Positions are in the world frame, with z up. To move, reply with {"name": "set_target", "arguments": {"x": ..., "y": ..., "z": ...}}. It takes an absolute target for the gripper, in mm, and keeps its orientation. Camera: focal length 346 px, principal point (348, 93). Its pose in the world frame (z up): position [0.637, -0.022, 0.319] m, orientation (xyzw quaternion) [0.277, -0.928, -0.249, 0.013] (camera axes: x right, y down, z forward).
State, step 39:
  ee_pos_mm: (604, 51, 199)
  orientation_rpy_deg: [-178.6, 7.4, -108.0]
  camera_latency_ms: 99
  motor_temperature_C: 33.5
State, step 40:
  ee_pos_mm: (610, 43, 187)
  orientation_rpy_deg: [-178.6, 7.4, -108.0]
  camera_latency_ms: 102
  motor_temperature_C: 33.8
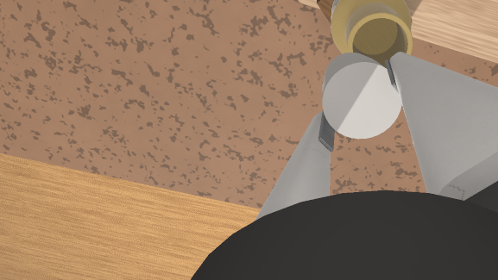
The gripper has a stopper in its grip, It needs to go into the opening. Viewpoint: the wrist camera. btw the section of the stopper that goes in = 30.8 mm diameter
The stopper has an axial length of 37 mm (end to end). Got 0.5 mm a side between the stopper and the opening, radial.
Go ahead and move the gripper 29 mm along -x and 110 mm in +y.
{"name": "set_target", "arguments": {"x": 581, "y": 153, "z": 187}}
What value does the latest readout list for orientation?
[-178.6, 7.4, -108.0]
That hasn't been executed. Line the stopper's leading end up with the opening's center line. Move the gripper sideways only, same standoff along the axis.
{"name": "set_target", "arguments": {"x": 600, "y": 26, "z": 183}}
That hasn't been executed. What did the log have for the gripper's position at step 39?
(604, 51, 199)
